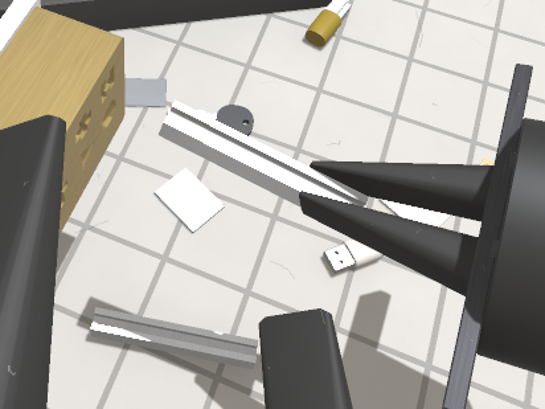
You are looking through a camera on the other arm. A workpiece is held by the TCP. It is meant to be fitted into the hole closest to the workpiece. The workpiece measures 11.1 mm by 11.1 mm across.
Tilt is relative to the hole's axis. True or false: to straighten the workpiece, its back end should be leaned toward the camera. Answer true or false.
true
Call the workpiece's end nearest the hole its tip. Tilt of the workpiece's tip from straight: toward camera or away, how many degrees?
Toward, 9°
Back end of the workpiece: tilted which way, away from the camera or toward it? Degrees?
Away from the camera, 9°
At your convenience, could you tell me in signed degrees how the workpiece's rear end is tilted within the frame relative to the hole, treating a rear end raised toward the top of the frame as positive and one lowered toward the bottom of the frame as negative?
-6°
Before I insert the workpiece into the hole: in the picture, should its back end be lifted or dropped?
Lifted
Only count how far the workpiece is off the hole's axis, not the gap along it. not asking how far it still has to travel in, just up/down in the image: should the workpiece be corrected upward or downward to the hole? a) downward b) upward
b
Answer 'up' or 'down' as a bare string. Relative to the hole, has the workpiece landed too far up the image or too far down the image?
down
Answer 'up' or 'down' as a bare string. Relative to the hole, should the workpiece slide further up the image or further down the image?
up
